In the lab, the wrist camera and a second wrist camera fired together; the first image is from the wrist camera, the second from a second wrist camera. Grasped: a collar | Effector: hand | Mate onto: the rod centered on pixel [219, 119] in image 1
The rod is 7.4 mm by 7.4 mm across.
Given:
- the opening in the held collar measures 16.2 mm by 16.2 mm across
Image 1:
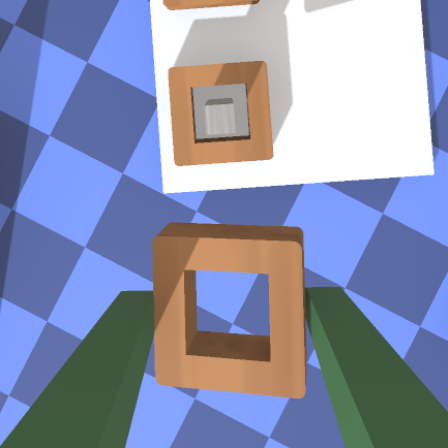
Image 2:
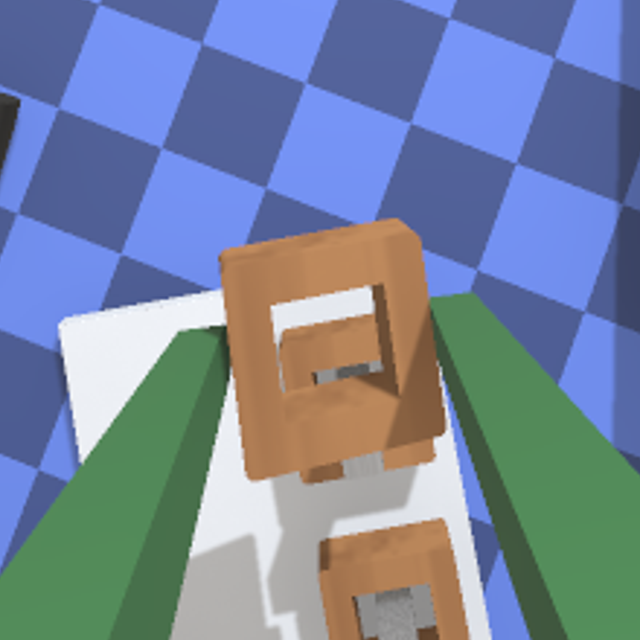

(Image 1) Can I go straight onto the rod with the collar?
Not yet. Tilt the collar's back end 10° right, pivoting on its leading end. Twist it 3° counterclockwise, as seen from its back end. Shift the collar 3.2 mm left and 33.5 mm up in the image. Then slide it straight on.
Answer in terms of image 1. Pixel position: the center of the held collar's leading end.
[234, 293]
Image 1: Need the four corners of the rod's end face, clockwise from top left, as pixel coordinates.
[204, 105], [233, 103], [235, 133], [206, 135]
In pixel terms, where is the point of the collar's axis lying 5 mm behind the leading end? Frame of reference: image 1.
[230, 304]
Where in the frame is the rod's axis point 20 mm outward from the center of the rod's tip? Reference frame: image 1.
[219, 128]
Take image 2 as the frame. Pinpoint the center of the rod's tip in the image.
[361, 456]
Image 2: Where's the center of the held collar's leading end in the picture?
[323, 327]
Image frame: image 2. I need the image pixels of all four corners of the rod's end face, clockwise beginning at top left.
[337, 439], [377, 432], [385, 473], [345, 480]
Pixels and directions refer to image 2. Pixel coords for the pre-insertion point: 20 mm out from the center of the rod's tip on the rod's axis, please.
[368, 533]
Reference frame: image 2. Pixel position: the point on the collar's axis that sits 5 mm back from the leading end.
[330, 340]
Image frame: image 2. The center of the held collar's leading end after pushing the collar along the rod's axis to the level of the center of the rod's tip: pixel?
[323, 273]
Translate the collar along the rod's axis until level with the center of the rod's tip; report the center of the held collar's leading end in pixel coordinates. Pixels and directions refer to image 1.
[232, 252]
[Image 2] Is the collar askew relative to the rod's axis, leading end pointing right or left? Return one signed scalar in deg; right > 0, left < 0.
-10
